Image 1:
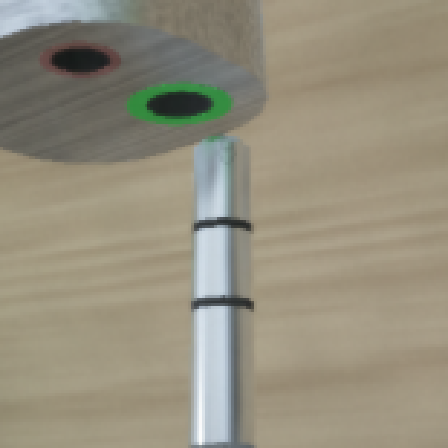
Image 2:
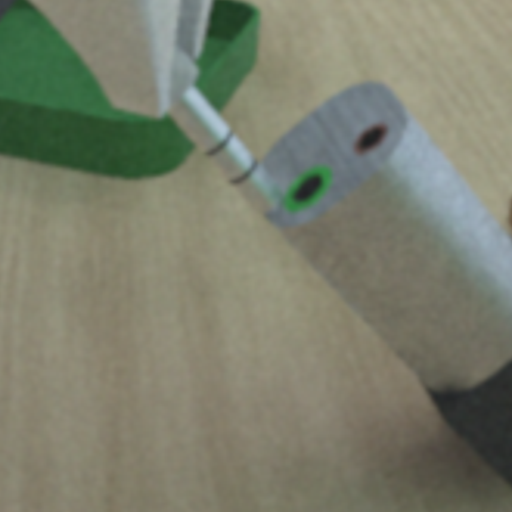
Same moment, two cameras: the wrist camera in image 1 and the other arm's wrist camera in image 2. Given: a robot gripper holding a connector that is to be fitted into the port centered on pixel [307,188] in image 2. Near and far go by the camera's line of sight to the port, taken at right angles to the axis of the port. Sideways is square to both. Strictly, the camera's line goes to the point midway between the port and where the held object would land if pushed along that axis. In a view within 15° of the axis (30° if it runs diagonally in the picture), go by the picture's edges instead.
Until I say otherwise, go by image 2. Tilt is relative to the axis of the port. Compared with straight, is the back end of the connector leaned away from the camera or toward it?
Away from the camera

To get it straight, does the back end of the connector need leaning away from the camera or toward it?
Toward the camera

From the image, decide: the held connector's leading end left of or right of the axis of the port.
left

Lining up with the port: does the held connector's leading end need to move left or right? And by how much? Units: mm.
right, 6.9 mm
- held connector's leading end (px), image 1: (222, 142)
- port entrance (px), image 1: (179, 104)
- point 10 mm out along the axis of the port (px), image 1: (181, 199)
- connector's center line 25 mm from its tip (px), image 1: (222, 397)
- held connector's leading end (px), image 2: (271, 204)
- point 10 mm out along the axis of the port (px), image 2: (276, 153)
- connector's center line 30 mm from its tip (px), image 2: (172, 89)
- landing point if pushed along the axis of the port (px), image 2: (279, 212)
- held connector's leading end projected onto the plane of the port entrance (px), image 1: (221, 122)

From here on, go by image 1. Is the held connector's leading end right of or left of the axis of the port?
right

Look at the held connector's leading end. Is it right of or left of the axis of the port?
right
